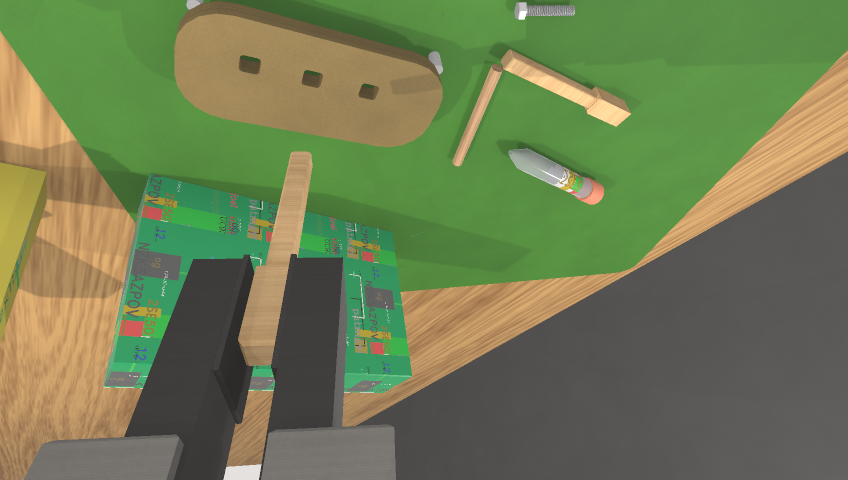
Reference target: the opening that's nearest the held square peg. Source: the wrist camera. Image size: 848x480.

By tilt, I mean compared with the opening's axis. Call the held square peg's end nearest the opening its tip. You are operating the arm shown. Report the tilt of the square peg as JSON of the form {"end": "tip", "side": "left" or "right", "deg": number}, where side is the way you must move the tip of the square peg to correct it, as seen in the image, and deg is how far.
{"end": "tip", "side": "left", "deg": 6}
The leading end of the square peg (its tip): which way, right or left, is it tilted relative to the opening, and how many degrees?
Right, 6°
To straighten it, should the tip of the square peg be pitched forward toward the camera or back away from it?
The tip should be pitched forward toward the camera.
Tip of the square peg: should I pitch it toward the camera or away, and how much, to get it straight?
Toward, 15°
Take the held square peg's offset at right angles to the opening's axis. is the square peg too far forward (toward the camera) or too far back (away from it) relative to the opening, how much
too far back, 1.3 mm
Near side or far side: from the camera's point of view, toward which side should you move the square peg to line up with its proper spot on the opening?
Near side
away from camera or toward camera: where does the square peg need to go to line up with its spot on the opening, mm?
toward camera, 1.3 mm
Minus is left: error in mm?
-4.8 mm
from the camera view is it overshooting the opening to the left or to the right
to the left
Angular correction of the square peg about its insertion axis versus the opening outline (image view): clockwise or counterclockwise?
clockwise
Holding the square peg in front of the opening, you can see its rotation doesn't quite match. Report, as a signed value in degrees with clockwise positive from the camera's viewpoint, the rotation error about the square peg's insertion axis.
-18 degrees
